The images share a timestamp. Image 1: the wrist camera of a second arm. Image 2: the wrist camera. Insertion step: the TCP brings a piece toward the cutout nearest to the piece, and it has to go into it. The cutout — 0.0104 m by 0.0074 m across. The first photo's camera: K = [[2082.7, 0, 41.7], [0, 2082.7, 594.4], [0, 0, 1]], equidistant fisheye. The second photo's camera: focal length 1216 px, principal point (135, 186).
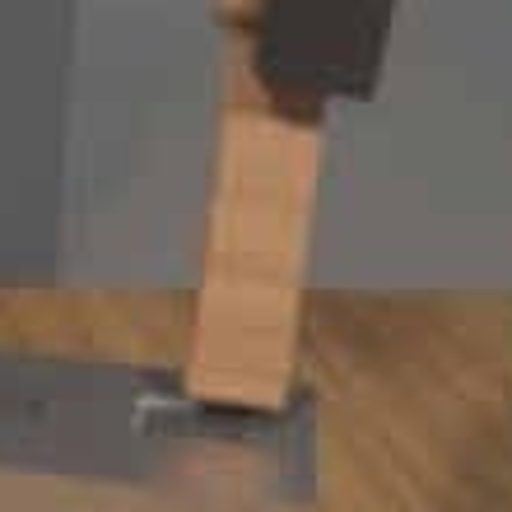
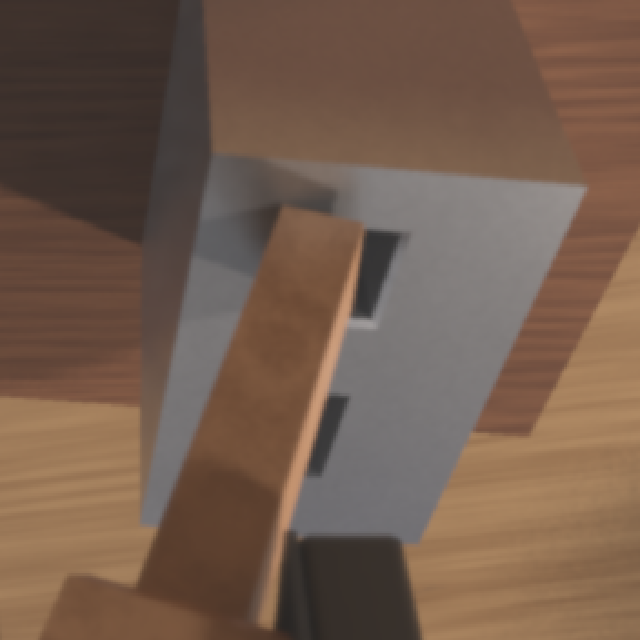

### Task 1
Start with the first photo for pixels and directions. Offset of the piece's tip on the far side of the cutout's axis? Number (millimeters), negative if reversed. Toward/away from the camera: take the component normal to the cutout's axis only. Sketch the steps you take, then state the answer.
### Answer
The first photo: tip at (231, 400), cutout at (193, 420)
The second photo: tip at (318, 257), cutout at (342, 278)
Let g be the gap along the axis, d the offset away from the first photo's camera, and s the offset to the right in the first photo
s ≈ 3.4 mm
In the first photo it looks 2.3 mm out along the axis: 0.92 g + 0.39 d = 2.3
In the second photo it looks -1.6 mm across the axis (right is positive): -0.94 d + 0.33 s = -1.6
Solving: g = 1.3 mm, d = 2.9 mm
Answer: +2.9
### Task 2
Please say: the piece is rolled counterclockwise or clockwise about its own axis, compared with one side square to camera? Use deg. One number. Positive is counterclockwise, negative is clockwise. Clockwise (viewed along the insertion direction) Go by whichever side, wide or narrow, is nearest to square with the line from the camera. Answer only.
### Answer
+7
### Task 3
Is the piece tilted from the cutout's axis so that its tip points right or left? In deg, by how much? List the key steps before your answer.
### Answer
Tip at (231, 400)
30 mm back along its center line: (273, 98)
If it were straight, that would be at (266, 106)
The difference has a component of 7.2 px right
At about 10.5 px/mm, that's 7.2 / 10.5 = 0.7 mm
Its back end leans asin(0.7 / 30) = 1° that way, so its tip points left
Answer: left, 1°
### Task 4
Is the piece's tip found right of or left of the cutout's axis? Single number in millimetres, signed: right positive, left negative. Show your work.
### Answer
Tip at (231, 400), cutout at (193, 420)
Gap along the axis ≈ 1.3 mm
Pushed straight in, it lands at (230, 412)
Its miss has a component of 35.1 px right
Scale that way ≈ 10.21 px/mm
Offset = 35.1 / 10.21 = 3.4 mm
Answer: +3.4
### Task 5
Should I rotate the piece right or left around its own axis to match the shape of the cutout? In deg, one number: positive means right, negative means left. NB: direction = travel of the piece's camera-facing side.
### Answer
-6
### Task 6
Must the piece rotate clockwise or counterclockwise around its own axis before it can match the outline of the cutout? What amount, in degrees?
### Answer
clockwise, 6°
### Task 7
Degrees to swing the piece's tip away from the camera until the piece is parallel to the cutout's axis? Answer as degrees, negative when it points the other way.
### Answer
+18
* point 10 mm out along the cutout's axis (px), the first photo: (204, 324)
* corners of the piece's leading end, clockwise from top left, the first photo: (182, 391), (273, 404), (282, 409), (188, 397)
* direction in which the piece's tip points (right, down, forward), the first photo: [-0.13, 0.98, 0.17]
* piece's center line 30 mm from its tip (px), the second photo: (215, 564)
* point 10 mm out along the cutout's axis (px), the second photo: (358, 372)
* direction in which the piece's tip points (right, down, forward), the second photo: [0.32, -0.58, 0.75]
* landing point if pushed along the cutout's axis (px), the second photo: (316, 245)
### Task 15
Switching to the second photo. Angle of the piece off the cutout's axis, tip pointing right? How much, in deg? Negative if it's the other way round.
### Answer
+17
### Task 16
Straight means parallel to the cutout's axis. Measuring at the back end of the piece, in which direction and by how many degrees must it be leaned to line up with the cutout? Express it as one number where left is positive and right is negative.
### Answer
-17°
